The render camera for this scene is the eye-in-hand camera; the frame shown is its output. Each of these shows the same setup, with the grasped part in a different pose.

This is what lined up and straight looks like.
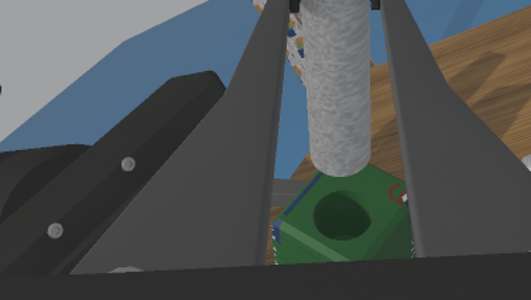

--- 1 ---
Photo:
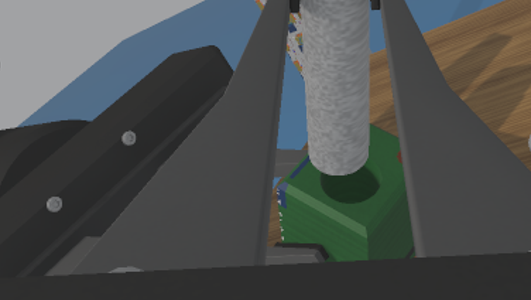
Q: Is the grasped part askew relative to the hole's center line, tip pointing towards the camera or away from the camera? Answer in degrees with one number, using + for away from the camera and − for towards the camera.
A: +1

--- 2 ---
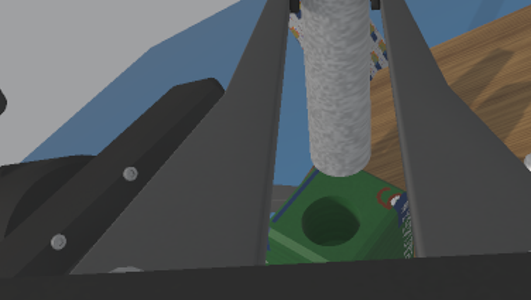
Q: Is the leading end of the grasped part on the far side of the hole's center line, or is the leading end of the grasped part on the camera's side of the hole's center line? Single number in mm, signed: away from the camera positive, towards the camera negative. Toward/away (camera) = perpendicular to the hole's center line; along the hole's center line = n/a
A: +0.5

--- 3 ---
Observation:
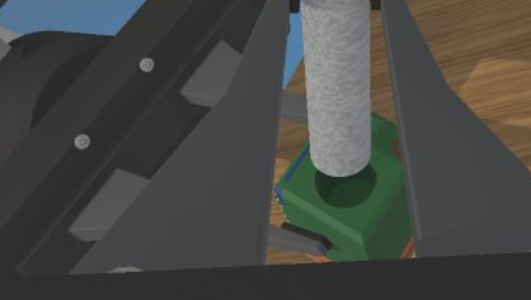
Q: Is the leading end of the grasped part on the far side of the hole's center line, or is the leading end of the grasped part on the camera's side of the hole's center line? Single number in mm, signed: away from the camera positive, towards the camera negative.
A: +3.0
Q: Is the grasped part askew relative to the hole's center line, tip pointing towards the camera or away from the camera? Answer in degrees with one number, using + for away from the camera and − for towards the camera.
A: -14

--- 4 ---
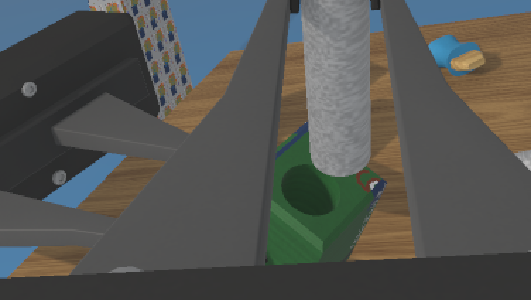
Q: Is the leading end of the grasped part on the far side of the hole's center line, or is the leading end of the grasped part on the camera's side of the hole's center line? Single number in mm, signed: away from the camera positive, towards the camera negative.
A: +1.1
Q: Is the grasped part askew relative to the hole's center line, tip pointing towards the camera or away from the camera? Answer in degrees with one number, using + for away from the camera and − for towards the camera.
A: +6

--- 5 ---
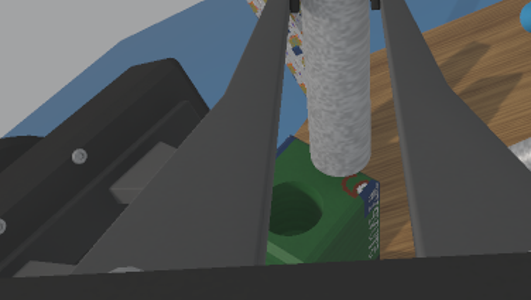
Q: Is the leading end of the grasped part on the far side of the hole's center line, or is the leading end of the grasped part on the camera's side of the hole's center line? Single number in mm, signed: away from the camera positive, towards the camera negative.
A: +11.3
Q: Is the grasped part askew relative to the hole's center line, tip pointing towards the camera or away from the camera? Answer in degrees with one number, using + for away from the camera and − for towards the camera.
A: 0

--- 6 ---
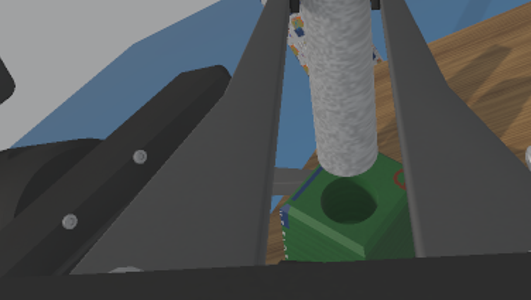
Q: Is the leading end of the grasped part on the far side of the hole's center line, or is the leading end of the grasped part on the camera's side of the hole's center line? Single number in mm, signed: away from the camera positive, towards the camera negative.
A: -6.2
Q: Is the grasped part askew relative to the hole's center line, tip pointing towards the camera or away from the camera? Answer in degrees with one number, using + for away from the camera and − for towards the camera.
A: 0

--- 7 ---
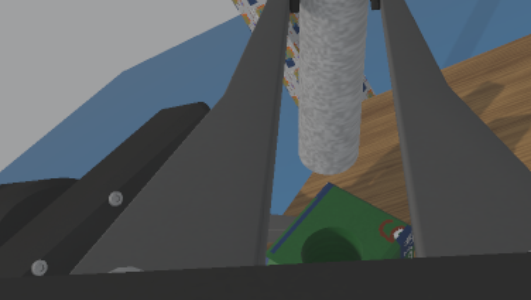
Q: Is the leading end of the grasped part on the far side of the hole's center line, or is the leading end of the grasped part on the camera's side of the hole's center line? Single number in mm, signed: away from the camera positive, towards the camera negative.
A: +10.4
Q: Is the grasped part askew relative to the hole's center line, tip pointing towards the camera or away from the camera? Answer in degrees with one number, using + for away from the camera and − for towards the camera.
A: +3
